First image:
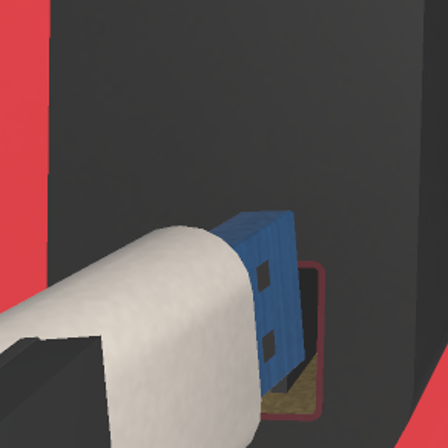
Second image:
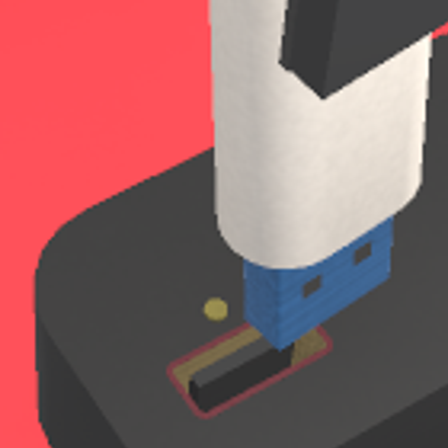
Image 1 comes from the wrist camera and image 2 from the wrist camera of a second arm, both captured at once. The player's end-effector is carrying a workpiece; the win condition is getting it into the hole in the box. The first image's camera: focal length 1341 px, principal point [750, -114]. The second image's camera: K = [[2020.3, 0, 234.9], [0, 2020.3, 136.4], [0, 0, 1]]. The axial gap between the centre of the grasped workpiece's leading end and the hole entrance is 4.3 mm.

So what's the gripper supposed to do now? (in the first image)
Swing the workpiece's back end 8° to the right, pivoting on its leading end. Roll it 6° clockwise, as seen from its back end. Move the workpiece 0.61 cm toward the bottom of the picture. Then push it straight in.
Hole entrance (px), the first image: [287, 340]
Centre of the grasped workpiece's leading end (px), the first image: [273, 285]
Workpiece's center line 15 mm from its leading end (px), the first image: [168, 361]
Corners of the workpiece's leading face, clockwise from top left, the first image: [240, 211], [294, 209], [306, 359], [252, 360]
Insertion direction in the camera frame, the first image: [-0.03, -0.06, 1.00]
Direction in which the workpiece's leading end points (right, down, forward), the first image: [0.12, -0.05, 0.99]
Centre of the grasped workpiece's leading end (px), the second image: [317, 298]
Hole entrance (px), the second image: [250, 358]
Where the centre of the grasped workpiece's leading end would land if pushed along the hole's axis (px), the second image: [312, 325]
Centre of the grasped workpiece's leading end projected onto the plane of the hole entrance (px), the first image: [290, 267]

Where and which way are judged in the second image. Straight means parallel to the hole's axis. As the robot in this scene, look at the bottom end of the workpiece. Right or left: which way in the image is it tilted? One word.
right
